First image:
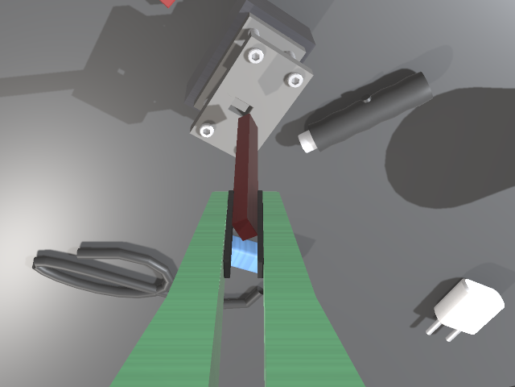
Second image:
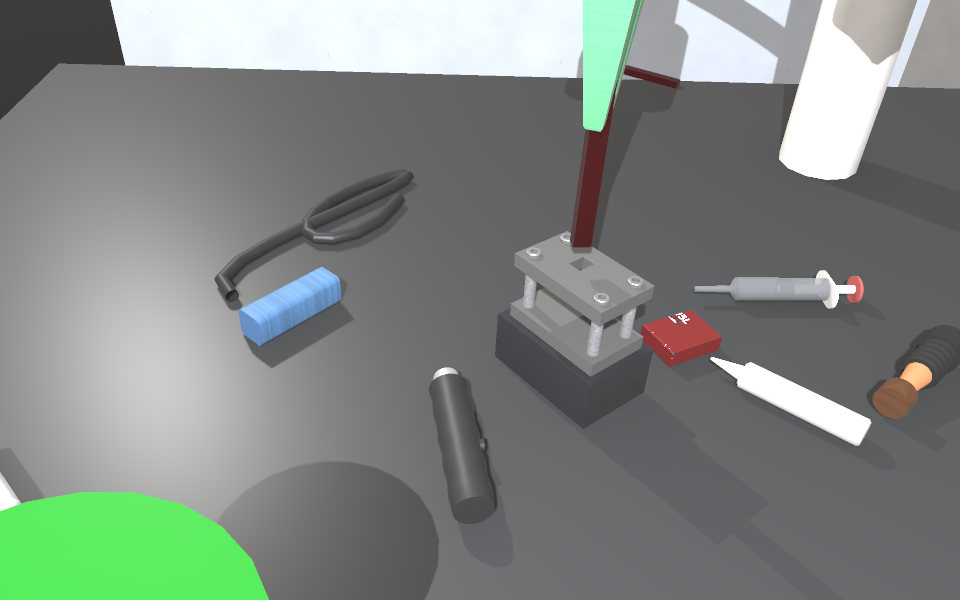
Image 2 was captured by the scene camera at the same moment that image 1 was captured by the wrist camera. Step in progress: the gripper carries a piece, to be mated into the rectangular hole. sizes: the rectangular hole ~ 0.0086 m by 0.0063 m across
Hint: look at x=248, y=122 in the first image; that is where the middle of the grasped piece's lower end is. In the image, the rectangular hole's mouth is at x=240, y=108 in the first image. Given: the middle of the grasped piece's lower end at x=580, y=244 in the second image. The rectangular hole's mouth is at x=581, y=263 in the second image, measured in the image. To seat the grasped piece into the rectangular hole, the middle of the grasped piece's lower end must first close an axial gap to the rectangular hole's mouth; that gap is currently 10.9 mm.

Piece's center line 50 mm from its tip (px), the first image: x=245, y=193
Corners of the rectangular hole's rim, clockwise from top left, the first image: x=235, y=97, x=252, y=107, x=244, y=118, x=227, y=109
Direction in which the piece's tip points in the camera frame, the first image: [0.00, -0.58, 0.82]
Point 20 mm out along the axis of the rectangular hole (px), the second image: x=587, y=221
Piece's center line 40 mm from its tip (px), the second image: x=594, y=152
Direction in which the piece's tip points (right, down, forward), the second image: [-0.05, 0.81, 0.58]
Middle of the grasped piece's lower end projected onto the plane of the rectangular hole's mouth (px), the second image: x=577, y=266
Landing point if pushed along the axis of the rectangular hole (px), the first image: x=247, y=111
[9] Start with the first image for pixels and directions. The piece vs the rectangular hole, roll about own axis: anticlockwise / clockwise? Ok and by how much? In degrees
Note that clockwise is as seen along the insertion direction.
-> Clockwise, 30.9°
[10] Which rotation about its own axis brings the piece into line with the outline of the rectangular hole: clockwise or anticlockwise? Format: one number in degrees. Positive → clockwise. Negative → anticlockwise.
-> -30.9
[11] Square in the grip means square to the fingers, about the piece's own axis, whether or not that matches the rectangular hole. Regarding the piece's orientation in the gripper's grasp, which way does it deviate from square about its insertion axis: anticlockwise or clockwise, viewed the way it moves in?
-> Anticlockwise
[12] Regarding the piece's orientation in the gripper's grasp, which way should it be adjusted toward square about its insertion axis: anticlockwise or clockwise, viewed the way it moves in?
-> Clockwise
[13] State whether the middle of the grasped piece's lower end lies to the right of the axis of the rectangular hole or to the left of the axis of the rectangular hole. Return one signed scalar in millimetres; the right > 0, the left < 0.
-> 3.0
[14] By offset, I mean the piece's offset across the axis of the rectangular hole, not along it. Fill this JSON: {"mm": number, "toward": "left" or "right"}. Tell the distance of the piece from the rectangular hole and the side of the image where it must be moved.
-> {"mm": 3.0, "toward": "left"}
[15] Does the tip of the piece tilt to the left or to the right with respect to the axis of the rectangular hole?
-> Right
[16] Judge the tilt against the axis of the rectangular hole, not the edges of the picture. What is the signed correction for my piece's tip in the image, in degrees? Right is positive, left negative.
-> -2.2°
